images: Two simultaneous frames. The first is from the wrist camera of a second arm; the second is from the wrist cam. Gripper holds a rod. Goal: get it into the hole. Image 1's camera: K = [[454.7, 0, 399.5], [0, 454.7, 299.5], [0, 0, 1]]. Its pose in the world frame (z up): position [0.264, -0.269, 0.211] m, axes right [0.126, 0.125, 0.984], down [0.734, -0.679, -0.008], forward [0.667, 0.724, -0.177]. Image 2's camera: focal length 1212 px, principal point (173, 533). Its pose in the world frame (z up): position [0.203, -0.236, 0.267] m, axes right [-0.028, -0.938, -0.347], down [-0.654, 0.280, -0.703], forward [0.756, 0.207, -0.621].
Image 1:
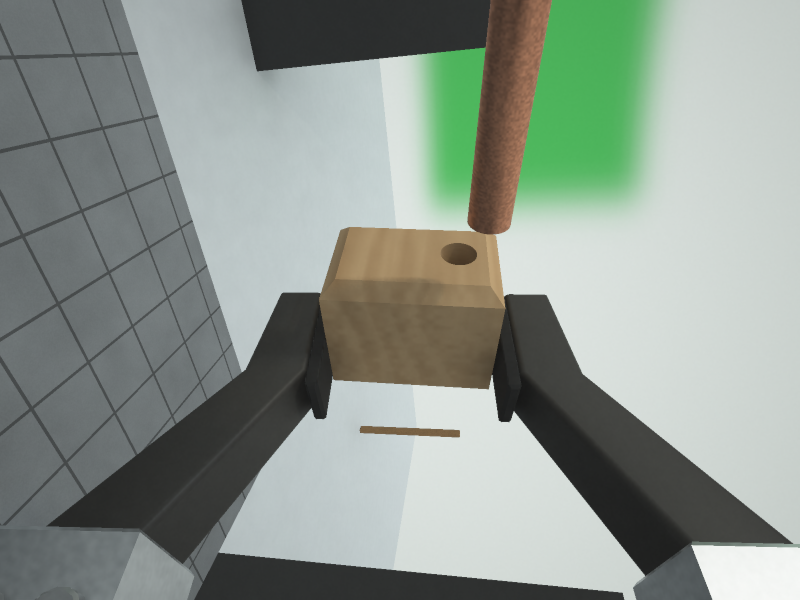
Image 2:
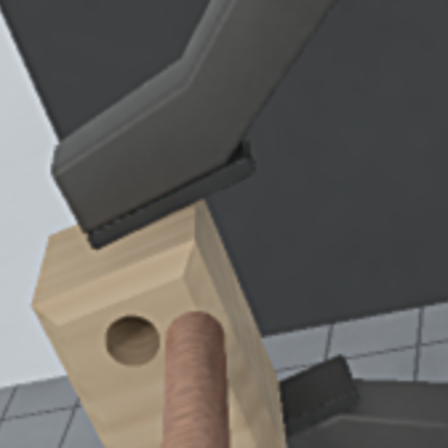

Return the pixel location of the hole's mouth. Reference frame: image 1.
(458, 253)

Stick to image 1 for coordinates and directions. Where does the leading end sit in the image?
(488, 222)

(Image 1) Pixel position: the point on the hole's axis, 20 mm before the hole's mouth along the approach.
(471, 122)

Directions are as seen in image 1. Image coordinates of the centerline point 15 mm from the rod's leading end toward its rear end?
(507, 95)

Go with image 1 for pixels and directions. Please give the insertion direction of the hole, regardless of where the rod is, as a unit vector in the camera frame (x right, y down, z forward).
[0.01, 0.73, 0.68]

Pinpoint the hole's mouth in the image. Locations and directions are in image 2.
(132, 341)

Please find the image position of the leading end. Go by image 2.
(195, 338)

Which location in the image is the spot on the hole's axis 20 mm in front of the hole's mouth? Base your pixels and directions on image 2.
(123, 444)

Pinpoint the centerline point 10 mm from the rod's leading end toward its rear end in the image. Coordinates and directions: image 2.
(195, 391)

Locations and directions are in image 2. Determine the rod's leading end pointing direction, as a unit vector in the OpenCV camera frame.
[0.01, -0.57, 0.82]

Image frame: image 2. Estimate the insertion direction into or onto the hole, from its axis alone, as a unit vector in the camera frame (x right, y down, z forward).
[0.01, -0.57, 0.82]

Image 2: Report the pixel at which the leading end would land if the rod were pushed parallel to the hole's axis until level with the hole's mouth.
(195, 288)

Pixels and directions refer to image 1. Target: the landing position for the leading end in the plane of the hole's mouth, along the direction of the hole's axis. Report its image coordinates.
(479, 288)

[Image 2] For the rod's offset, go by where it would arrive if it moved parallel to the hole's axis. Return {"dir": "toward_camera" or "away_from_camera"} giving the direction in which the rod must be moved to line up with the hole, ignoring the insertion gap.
{"dir": "away_from_camera"}

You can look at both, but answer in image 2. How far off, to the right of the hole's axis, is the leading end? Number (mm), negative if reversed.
5.9

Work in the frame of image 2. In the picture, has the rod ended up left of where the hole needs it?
No
